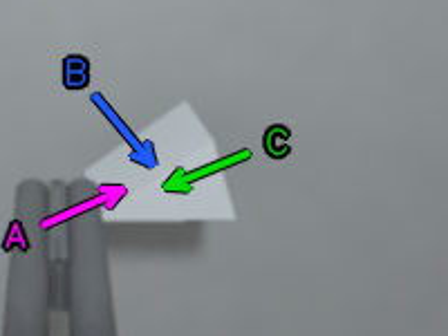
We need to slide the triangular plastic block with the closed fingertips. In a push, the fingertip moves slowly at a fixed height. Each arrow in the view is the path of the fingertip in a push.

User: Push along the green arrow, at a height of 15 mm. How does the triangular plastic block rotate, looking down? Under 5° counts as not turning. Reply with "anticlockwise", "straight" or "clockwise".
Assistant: clockwise
